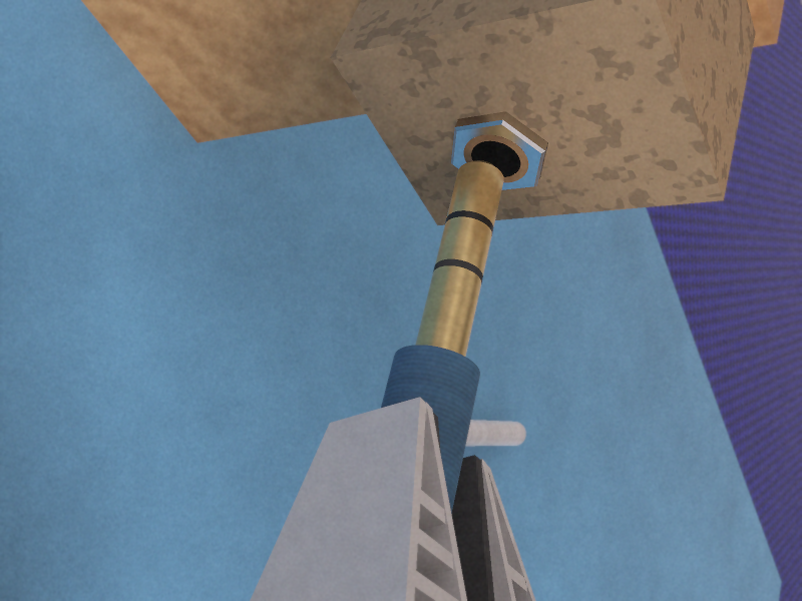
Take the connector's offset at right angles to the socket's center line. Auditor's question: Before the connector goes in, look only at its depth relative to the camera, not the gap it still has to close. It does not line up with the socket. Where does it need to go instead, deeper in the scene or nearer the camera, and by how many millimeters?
Nearer the camera, 1.4 mm

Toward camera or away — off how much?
1.4 mm away from the camera.

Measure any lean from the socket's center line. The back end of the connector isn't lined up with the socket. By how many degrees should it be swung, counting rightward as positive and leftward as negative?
-6°

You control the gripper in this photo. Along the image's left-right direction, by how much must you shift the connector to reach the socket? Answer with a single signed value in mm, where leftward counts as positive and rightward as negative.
-1.2 mm

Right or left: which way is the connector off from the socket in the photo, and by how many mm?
Left, 1.2 mm

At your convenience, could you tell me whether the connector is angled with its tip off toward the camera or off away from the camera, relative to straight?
Toward

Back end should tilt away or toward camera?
toward
